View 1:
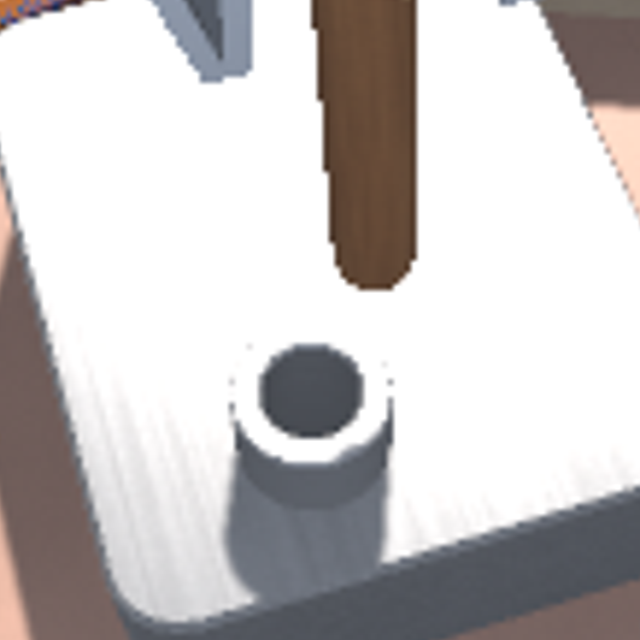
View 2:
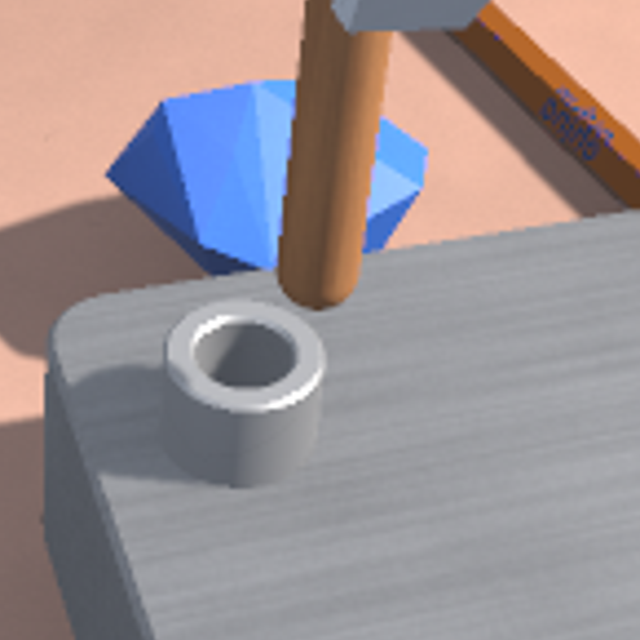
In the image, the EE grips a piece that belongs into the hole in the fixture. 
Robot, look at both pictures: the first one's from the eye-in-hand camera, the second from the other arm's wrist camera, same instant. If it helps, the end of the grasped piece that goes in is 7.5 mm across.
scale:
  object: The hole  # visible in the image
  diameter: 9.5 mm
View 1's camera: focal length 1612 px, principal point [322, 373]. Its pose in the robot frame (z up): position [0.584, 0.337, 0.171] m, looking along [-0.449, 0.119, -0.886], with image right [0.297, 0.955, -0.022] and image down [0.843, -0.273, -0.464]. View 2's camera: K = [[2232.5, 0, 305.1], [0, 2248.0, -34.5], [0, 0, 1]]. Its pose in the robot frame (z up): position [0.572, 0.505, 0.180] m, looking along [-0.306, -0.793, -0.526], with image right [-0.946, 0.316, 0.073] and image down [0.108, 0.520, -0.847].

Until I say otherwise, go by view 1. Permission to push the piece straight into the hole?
Not yet. Move the piece 6.1 mm to the left and 5.5 mm toward the viewer. Then slide it straight in.
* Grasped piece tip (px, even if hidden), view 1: [374, 272]
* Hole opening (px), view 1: [311, 390]
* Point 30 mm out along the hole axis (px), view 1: [299, 212]
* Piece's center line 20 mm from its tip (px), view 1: [369, 133]
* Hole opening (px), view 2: [244, 351]
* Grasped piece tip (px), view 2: [313, 300]
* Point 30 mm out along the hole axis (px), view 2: [264, 91]
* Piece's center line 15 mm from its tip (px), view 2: [330, 164]
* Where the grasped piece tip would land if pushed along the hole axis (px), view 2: [304, 397]
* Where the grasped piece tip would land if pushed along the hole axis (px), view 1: [374, 337]

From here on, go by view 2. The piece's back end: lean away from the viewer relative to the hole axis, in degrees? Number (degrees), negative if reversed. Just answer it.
2

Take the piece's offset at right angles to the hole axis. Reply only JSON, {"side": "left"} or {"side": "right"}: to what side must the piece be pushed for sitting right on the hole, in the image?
{"side": "left"}
